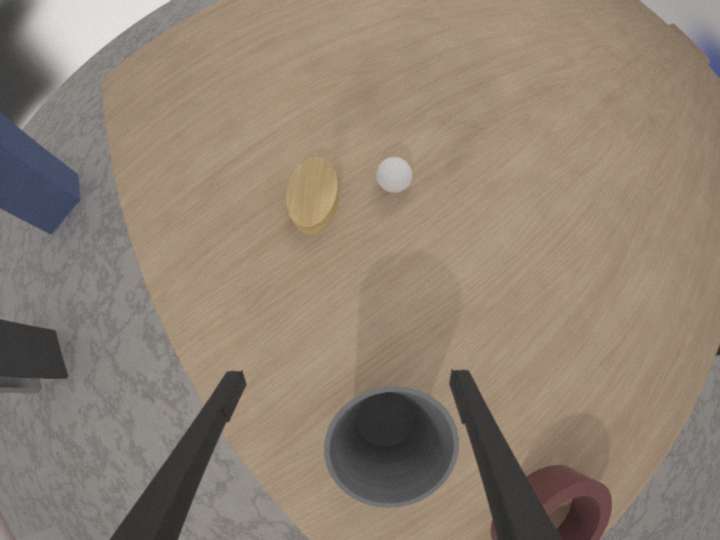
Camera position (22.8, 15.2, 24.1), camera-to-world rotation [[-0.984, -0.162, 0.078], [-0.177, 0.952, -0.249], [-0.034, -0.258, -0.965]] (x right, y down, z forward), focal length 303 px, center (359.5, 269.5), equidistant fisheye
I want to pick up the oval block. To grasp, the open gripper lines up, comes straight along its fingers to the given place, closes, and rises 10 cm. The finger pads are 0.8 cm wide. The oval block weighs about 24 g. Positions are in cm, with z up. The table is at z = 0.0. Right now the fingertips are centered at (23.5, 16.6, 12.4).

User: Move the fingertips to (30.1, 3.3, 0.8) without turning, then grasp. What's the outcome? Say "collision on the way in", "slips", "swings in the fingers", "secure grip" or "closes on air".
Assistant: secure grip

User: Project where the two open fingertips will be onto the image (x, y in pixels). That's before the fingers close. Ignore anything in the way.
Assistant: (267, 199) and (356, 194)

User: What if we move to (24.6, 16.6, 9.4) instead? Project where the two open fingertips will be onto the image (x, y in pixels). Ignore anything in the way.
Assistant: (249, 367) and (412, 368)

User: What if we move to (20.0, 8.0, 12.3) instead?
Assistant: (368, 194) and (534, 197)
